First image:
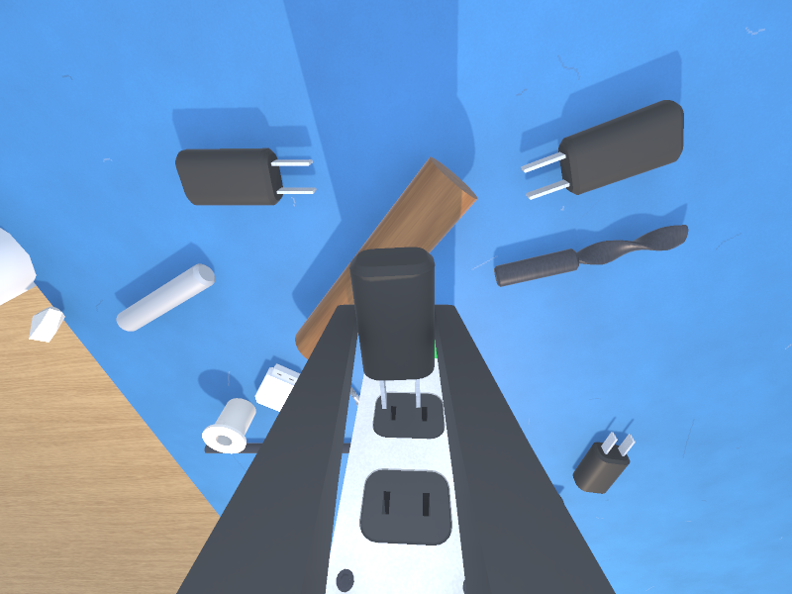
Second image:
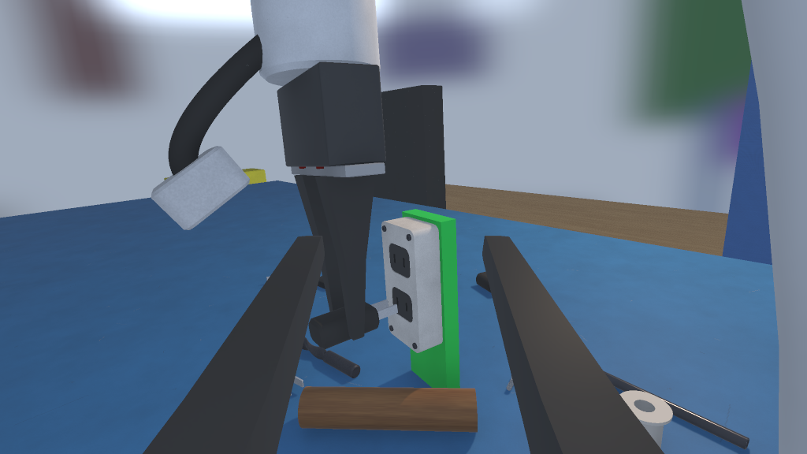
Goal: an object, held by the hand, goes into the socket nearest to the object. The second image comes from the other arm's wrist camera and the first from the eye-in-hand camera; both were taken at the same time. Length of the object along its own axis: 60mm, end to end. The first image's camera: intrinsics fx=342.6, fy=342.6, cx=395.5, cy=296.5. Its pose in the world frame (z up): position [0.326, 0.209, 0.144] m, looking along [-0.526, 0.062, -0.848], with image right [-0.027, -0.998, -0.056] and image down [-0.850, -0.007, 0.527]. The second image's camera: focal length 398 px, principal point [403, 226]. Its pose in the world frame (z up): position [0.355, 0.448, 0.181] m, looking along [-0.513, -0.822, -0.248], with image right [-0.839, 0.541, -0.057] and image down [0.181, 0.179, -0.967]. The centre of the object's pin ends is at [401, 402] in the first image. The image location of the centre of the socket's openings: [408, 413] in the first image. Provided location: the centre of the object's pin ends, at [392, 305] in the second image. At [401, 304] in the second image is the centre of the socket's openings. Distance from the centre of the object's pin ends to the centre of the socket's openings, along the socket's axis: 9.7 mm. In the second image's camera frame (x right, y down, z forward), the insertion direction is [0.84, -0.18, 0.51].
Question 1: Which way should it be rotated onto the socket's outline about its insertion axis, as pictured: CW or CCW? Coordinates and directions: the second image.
CW
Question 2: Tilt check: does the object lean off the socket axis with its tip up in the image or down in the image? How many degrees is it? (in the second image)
2° up
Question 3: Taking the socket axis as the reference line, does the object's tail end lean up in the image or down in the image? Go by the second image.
down
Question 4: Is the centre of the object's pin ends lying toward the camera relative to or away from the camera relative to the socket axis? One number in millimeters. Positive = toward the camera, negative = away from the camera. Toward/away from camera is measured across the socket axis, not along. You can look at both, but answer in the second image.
3.8
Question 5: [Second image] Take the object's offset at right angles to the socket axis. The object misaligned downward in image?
No
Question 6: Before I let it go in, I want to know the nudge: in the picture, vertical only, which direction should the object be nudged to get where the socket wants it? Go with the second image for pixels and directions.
Down
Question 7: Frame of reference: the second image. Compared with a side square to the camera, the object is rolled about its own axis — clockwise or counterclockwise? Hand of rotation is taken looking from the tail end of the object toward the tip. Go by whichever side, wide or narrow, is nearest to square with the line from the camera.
clockwise
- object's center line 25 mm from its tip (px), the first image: [397, 351]
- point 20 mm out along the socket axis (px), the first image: [408, 377]
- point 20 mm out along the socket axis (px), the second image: [378, 312]
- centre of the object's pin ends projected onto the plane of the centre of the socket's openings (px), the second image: [403, 302]
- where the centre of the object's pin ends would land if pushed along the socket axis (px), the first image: [401, 419]
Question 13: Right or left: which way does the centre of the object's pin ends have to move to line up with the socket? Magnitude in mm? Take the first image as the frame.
2.9 mm right
